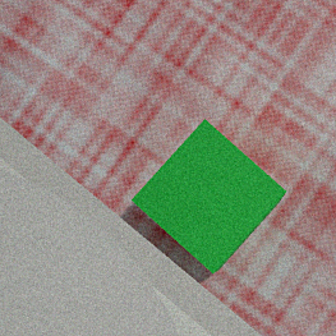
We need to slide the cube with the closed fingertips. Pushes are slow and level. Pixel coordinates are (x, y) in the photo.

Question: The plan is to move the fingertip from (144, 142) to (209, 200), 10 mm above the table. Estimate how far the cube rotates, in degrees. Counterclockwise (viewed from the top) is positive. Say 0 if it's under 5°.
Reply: 0
